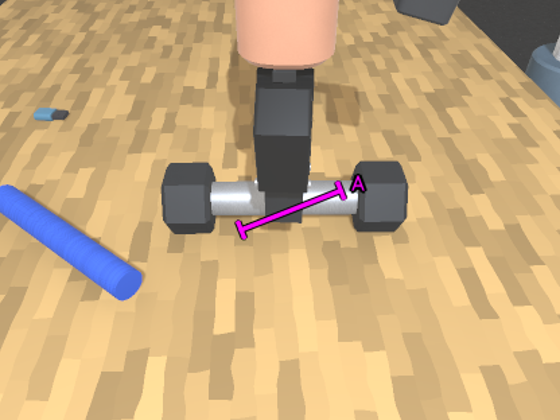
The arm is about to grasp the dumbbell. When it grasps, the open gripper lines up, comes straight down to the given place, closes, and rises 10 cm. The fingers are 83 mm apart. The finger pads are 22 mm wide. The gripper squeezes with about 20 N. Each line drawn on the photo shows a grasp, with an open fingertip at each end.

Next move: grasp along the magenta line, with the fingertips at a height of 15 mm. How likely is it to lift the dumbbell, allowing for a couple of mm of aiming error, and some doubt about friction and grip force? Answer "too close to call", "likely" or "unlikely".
unlikely
